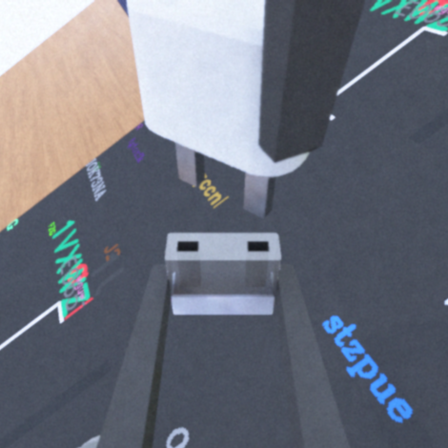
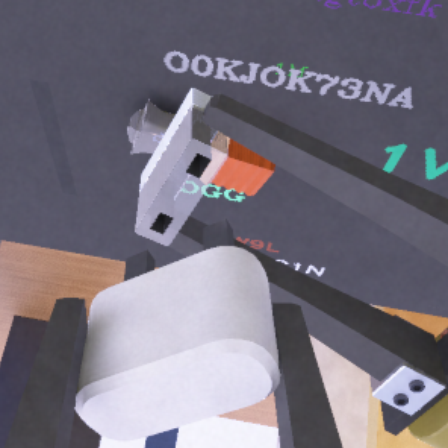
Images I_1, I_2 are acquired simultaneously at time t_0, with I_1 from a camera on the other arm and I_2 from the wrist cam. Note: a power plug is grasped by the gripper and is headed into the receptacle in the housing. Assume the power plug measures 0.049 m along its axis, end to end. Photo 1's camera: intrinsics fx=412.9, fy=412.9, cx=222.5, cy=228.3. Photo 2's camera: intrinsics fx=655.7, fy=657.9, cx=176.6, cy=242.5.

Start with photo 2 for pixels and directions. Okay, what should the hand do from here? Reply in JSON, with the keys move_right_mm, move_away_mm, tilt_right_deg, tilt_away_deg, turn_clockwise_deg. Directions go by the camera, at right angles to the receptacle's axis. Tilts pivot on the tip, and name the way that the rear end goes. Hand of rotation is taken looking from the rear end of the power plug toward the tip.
{"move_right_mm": -0.2, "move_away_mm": 0.1, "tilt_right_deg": 0, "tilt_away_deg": 0, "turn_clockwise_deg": -35}
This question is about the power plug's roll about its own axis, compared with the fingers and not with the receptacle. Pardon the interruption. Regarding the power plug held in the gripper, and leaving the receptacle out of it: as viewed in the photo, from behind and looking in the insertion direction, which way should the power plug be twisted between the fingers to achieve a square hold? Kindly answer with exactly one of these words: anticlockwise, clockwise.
clockwise
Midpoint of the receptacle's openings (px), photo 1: [223, 246]
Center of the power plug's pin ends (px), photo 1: [223, 195]
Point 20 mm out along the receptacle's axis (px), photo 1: [223, 198]
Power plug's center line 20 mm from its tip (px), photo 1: [223, 132]
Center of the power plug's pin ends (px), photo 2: [178, 243]
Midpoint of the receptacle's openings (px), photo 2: [179, 195]
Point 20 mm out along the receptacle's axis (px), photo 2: [178, 240]
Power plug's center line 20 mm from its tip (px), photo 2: [177, 297]
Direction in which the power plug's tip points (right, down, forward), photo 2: [0.02, -0.62, 0.78]
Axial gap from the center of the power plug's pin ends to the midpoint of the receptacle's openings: 21.4 mm
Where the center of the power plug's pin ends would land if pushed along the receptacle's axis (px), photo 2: [180, 195]
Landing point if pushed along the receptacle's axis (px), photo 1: [223, 246]
